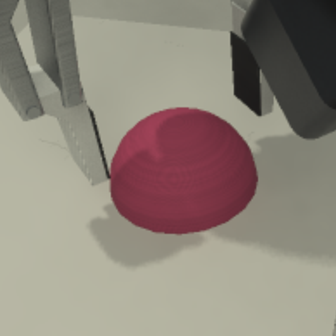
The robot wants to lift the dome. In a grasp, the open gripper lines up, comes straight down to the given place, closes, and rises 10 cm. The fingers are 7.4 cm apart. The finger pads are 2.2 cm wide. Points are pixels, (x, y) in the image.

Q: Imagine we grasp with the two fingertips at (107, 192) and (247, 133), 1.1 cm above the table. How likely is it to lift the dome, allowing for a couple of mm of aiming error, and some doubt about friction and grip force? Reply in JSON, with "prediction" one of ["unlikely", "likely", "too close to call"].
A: {"prediction": "likely"}
